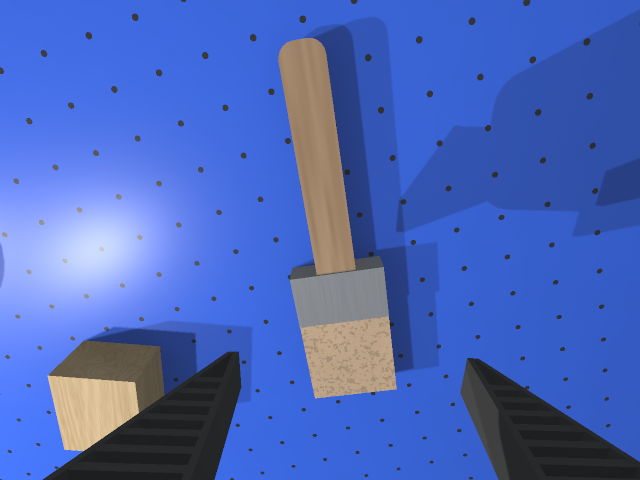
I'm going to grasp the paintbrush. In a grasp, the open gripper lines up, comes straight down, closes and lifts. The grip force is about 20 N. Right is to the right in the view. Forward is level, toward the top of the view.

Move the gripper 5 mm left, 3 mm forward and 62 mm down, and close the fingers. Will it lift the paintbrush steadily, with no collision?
Yes.

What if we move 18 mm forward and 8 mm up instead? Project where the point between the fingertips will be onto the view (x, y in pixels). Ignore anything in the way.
[355, 341]

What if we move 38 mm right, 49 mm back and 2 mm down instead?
[449, 478]
